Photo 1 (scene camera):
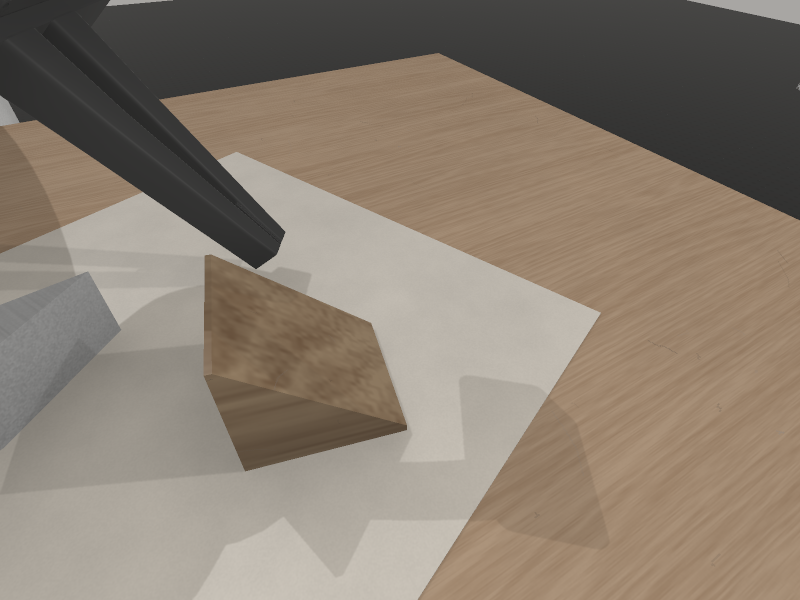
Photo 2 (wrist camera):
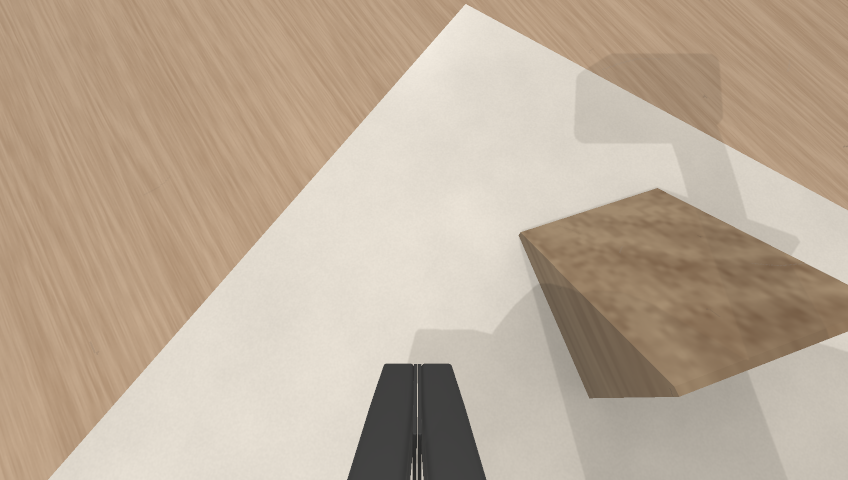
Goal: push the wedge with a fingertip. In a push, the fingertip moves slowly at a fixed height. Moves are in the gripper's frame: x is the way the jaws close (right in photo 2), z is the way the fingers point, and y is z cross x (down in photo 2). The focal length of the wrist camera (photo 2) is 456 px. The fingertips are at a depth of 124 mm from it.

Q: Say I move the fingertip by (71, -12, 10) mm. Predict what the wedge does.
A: It slides, and turns counterclockwise by about 20° (seen from above).

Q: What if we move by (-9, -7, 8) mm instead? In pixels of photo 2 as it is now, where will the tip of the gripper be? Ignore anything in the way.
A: (384, 346)
